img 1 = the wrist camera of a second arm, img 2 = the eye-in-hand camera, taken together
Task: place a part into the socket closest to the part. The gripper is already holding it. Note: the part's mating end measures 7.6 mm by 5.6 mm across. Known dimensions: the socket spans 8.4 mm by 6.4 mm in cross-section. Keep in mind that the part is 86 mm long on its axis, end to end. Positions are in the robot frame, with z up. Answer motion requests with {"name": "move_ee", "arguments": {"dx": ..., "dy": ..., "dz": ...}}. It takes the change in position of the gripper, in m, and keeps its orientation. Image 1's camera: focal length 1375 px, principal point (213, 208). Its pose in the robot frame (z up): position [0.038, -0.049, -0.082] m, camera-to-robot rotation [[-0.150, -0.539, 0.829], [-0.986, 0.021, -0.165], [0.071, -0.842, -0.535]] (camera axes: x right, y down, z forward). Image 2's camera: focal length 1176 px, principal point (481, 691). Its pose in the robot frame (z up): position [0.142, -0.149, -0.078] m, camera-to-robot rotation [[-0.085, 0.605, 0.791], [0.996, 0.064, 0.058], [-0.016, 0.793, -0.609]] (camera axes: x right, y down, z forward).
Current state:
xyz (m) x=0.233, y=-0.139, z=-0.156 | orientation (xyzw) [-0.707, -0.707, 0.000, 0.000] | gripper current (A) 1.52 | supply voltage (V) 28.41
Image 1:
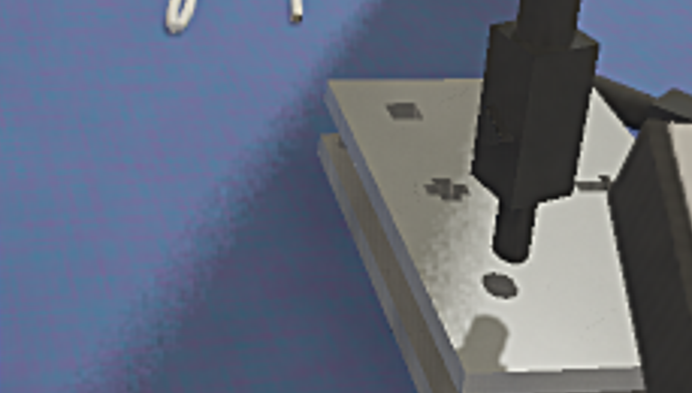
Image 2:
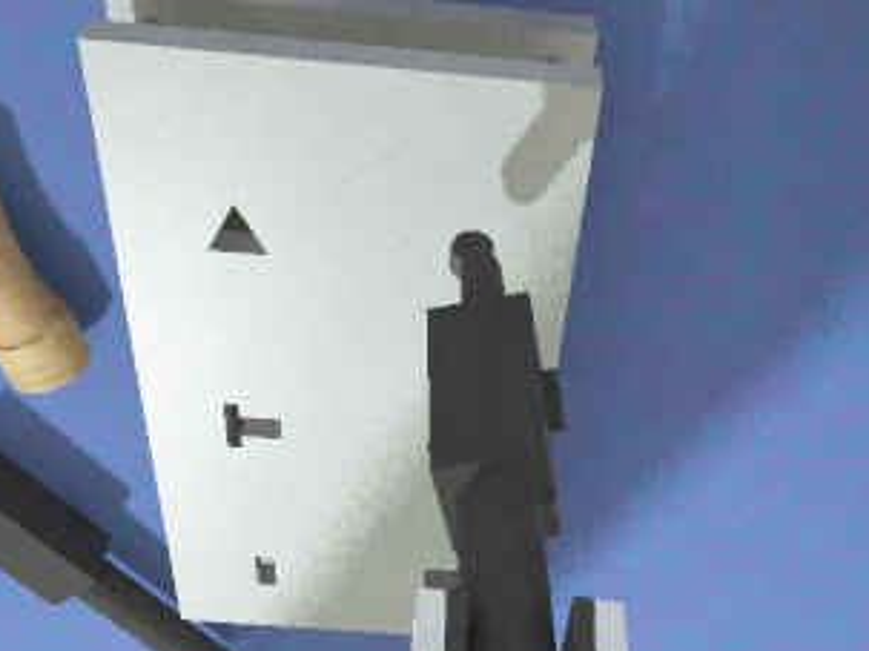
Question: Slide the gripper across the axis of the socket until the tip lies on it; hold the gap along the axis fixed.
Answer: {"name": "move_ee", "arguments": {"dx": 0.004, "dy": -0.001, "dz": 0.000}}
